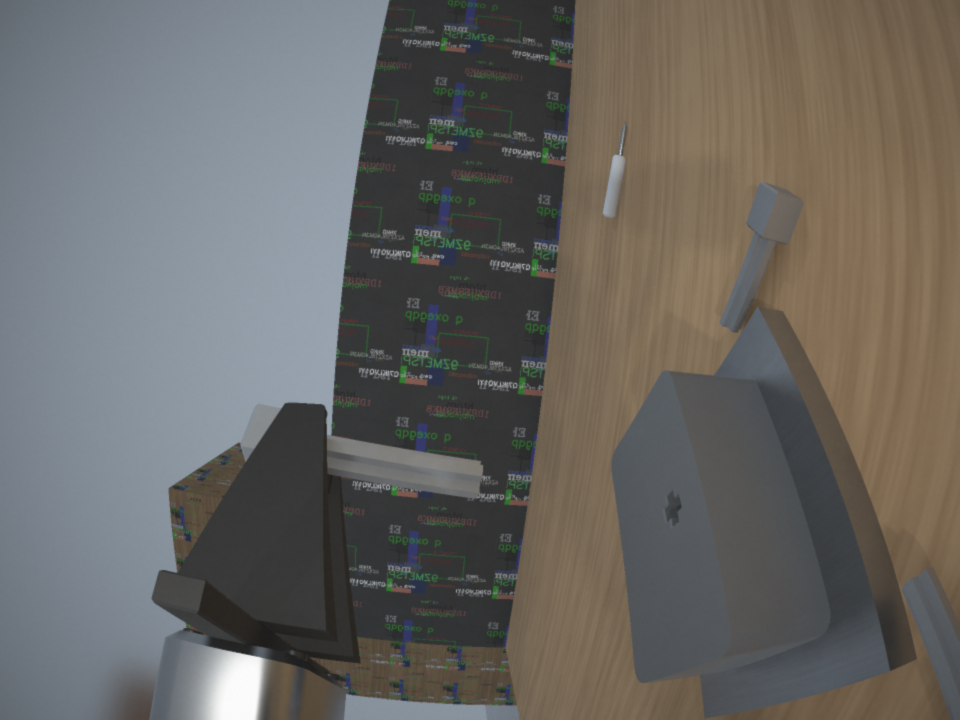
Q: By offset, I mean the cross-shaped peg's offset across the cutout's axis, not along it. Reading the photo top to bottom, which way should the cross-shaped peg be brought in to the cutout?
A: Toward the bottom

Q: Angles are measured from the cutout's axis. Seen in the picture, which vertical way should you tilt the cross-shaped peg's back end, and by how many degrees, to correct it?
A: Down, 4°

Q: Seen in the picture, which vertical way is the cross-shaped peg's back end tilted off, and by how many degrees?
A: Up, 4°

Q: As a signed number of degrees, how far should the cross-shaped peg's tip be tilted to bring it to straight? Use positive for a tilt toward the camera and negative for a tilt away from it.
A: +4°

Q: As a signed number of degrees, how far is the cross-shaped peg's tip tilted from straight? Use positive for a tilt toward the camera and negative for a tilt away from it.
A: -4°

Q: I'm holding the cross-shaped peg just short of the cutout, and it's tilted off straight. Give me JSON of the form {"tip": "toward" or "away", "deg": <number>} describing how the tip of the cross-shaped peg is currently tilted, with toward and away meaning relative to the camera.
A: {"tip": "away", "deg": 4}

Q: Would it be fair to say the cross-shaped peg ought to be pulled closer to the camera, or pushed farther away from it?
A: pushed

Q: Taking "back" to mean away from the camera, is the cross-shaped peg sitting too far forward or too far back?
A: too far forward
